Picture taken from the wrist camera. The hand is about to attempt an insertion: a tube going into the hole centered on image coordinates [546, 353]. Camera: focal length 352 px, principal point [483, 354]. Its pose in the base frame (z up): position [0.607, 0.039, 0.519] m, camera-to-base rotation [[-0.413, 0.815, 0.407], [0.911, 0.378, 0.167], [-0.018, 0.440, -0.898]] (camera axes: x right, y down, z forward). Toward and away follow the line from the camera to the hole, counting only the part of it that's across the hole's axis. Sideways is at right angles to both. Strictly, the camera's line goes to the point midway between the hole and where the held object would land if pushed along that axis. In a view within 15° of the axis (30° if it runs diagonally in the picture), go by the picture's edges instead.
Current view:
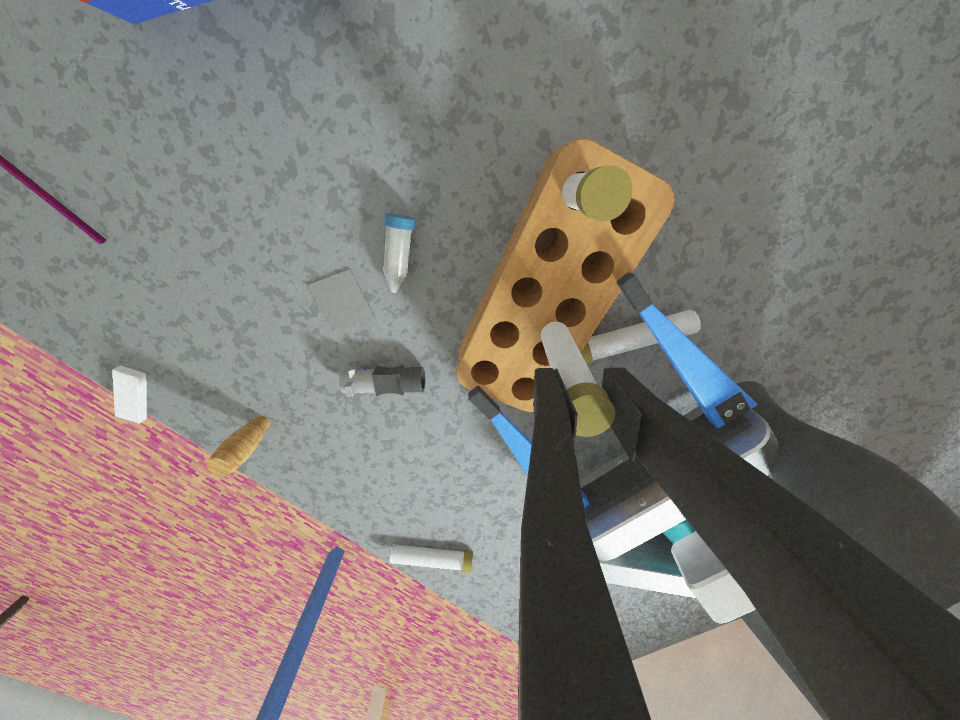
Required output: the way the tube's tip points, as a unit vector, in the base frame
[0.00, 0.00, -1.00]
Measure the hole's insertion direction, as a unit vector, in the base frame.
[0.00, 0.00, -1.00]
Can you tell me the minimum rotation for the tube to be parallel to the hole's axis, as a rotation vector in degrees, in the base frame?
[0, 0, 0]
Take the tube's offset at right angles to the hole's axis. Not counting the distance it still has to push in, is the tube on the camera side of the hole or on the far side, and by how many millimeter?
On the camera side, 12 mm.
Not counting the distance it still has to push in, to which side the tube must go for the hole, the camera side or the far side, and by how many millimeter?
To the far side, 12 mm.
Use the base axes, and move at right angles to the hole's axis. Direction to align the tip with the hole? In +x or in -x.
+x
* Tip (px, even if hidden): [554, 334]
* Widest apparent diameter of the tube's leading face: 26 px
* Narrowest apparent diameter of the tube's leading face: 23 px
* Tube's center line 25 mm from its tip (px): [562, 352]
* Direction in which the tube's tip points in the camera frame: [0.02, -0.44, 0.90]
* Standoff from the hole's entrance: 3 mm
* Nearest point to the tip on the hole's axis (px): [547, 355]
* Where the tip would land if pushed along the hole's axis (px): [553, 332]
